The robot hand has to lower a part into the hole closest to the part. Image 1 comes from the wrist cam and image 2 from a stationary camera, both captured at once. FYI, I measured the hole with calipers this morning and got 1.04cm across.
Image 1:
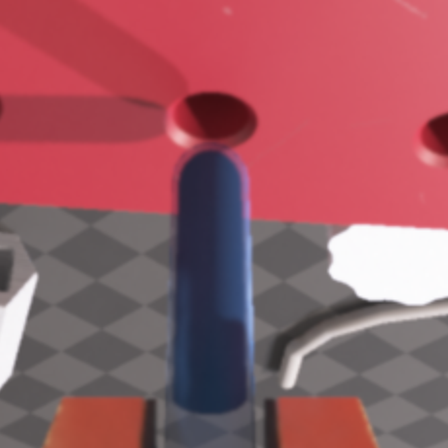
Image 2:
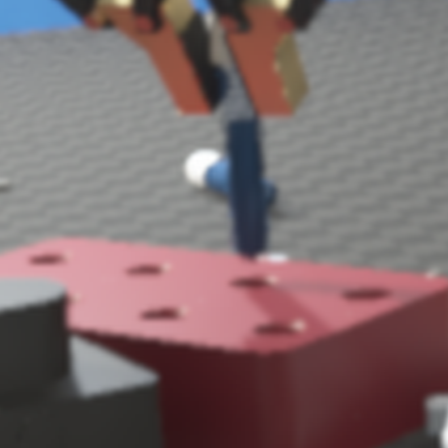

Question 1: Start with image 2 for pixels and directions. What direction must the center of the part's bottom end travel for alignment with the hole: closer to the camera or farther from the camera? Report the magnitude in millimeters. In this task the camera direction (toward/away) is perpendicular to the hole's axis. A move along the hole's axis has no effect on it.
0 mm
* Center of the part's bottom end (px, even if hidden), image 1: [210, 151]
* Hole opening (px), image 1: [211, 122]
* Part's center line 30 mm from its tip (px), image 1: [209, 359]
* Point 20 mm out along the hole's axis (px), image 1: [211, 248]
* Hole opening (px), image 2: [254, 281]
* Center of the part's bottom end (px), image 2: [252, 261]
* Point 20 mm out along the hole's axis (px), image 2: [248, 201]
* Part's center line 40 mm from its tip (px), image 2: [240, 98]
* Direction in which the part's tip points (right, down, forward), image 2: [0.08, 0.97, 0.21]
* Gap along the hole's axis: 5 mm
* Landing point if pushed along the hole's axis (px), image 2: [254, 282]
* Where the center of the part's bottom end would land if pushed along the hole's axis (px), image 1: [210, 121]

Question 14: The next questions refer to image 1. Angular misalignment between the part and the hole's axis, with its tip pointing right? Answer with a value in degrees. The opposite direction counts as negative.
0

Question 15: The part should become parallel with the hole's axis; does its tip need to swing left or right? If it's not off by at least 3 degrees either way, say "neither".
neither
